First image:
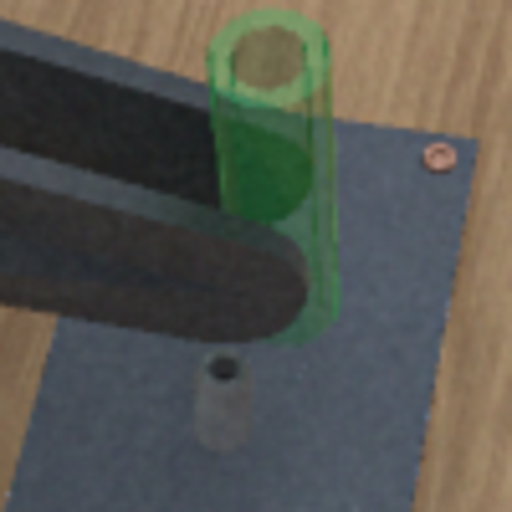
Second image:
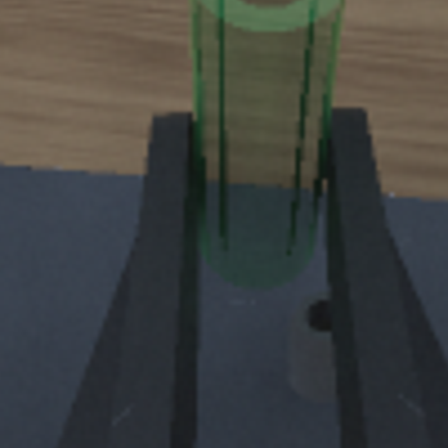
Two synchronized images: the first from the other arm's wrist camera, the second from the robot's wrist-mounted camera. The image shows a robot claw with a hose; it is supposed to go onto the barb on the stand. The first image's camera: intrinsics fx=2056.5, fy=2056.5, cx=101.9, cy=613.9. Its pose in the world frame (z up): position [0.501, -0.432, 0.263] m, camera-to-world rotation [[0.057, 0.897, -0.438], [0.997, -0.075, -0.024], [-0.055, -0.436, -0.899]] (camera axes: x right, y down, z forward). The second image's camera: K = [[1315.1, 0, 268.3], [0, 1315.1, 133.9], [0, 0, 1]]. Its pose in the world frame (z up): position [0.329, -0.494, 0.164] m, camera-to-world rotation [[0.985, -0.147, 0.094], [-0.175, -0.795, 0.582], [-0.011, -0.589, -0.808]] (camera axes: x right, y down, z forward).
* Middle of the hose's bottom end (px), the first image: (287, 303)
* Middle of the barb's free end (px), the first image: (223, 368)
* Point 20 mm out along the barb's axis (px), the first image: (223, 283)
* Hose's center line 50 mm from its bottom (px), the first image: (268, 66)
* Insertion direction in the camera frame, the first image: [0.05, 0.44, 0.90]
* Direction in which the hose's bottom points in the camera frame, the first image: [0.13, 0.41, 0.90]
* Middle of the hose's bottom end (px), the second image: (257, 237)
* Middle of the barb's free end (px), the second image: (323, 315)
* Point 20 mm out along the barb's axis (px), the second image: (327, 228)
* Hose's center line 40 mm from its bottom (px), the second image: (265, 43)
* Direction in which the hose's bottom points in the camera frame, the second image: [-0.03, 0.53, 0.85]
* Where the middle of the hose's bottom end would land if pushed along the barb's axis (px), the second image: (258, 258)
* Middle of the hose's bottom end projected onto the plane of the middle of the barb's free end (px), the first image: (286, 323)
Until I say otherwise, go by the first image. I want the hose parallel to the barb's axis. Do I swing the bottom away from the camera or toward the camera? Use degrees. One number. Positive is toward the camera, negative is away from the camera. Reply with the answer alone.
+2
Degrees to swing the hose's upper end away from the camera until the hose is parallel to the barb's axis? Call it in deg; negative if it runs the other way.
+2
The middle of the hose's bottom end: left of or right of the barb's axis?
Right
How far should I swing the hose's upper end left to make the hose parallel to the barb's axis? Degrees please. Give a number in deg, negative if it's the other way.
-4
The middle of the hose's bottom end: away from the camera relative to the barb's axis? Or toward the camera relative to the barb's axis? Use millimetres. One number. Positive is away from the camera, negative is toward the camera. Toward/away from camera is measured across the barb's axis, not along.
+7.4
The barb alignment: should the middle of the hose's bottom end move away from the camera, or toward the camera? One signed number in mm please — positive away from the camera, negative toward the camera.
-7.4
